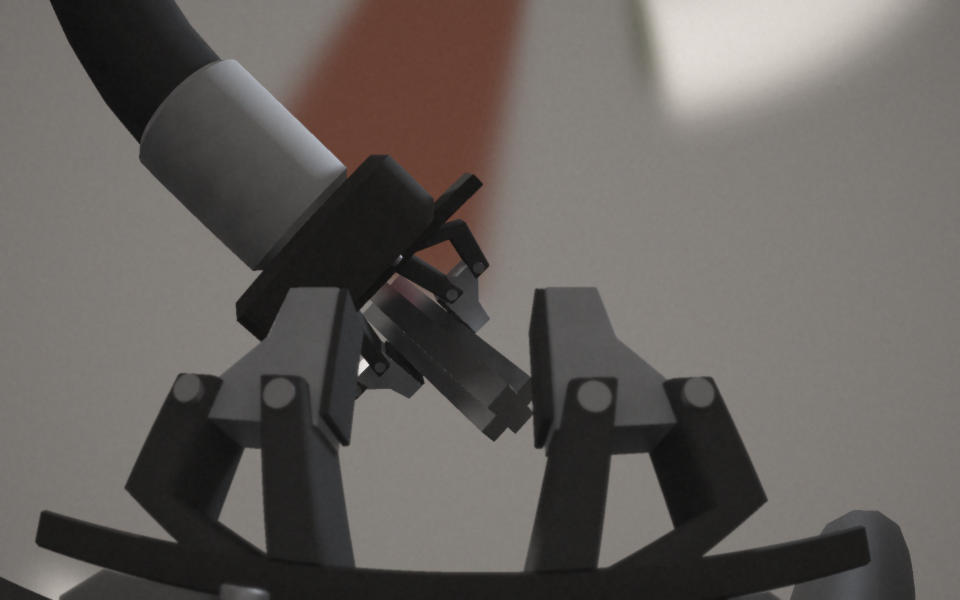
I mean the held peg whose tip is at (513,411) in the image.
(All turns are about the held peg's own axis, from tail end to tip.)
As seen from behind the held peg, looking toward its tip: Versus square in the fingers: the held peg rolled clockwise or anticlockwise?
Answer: Anticlockwise
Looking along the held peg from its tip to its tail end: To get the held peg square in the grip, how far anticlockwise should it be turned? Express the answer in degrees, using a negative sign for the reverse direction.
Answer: 7.2
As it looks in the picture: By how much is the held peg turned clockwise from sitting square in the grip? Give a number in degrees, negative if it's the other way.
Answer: 7.2
